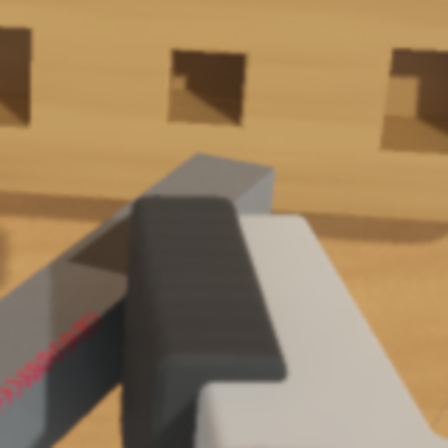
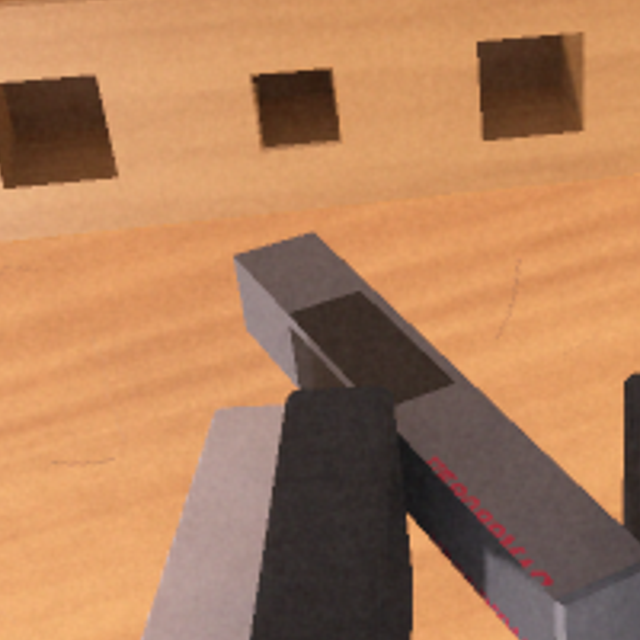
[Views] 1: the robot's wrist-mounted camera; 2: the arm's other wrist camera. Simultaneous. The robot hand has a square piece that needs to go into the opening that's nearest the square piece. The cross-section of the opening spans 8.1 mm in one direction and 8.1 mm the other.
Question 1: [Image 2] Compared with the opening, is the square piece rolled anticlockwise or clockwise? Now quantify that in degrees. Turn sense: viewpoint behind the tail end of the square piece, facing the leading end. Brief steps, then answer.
Across its leading end, its midline runs from [242, 289] to [311, 267]
Matched to the opening, that would run from [242, 289] to [311, 267]
So it's rolled about 0°
Answer: 0°
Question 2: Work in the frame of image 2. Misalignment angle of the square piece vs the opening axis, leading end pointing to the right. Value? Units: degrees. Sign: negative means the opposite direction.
-21
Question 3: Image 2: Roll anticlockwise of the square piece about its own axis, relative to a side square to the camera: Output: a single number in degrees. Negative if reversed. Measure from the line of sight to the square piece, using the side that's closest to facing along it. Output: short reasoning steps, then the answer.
Across its leading end, its midline runs from [242, 289] to [311, 267]
Square to the camera, that would run from [249, 303] to [305, 253]
So it's rolled about 30° clockwise
Answer: -30
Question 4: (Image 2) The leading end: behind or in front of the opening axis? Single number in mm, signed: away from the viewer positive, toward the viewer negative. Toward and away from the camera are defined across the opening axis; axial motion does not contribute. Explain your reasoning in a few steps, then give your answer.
Image 2: leading end at [277, 278], opening at [297, 109]
Image 1: leading end at [234, 197], opening at [205, 89]
Let g be the gap along the axis, d the offset away from image 2's camera, and s the offset to the right in image 2
s ≈ -3.6 mm
In image 2 it looks 13.9 mm out along the axis: 0.41 g + 0.91 d + 0.03 s = 13.9
In image 1 it looks 9.1 mm out along the axis: 0.29 g - 0.96 d + 0.02 s = 9.1
Solving: g = 33.1 mm, d = 0.5 mm
Answer: +0.5
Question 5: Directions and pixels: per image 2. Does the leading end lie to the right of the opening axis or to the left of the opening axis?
left
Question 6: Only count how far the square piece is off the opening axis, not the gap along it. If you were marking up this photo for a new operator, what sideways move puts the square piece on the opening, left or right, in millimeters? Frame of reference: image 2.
Right, 3.6 mm
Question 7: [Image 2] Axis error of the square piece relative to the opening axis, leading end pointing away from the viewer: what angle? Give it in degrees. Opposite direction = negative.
+1
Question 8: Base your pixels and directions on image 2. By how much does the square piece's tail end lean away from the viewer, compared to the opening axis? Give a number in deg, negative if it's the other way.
-1
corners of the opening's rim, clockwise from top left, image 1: [170, 50], [246, 54], [240, 127], [166, 122]
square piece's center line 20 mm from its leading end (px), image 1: [138, 278]
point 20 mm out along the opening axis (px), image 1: [198, 150]
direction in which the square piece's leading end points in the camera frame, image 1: [0.49, -0.39, 0.78]
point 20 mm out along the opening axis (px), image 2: [310, 198]
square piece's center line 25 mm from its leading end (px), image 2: [413, 420]
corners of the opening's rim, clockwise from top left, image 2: [252, 76], [332, 69], [341, 141], [263, 149]
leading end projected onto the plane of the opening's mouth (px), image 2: [262, 116]
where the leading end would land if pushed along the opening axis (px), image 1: [240, 87]
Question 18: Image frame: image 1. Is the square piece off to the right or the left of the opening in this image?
The right
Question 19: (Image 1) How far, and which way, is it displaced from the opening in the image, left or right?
3.7 mm right
